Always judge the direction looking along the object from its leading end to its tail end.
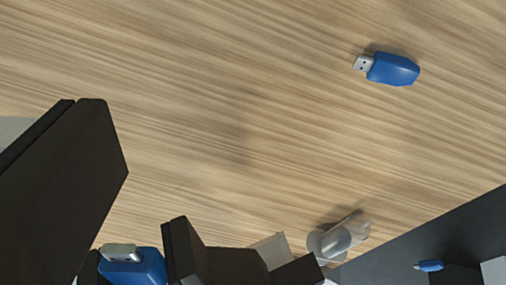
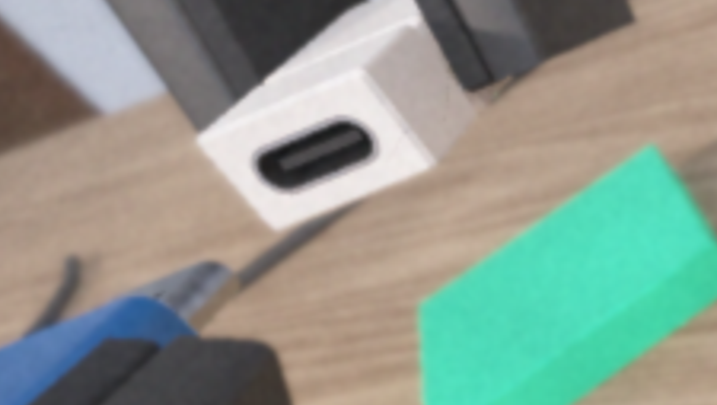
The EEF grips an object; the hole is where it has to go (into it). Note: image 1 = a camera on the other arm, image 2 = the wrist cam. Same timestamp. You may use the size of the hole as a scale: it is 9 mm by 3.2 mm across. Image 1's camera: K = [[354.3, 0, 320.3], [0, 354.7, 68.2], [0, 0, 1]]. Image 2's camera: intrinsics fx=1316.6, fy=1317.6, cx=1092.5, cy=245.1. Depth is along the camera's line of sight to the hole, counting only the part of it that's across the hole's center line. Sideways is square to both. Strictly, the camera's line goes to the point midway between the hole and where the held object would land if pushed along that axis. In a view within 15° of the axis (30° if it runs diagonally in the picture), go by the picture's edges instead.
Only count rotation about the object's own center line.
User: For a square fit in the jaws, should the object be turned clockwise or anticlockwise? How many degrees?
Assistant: anticlockwise, 25°
